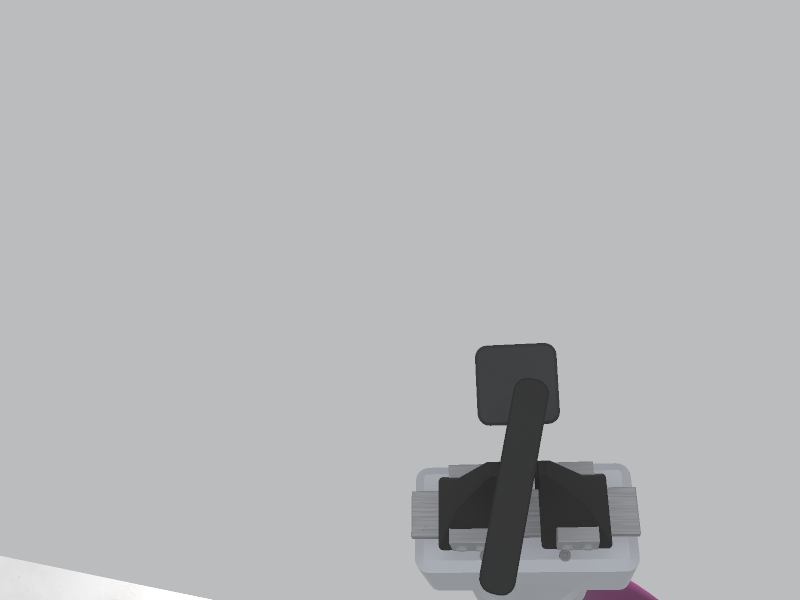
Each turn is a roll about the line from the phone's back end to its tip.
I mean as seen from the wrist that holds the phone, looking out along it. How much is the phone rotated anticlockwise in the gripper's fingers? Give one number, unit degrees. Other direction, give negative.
13
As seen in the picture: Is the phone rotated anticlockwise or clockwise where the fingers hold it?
clockwise
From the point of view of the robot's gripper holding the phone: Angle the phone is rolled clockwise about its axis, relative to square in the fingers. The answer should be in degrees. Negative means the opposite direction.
-13
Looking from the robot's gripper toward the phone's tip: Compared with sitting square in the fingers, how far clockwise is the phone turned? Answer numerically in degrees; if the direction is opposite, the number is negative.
-13
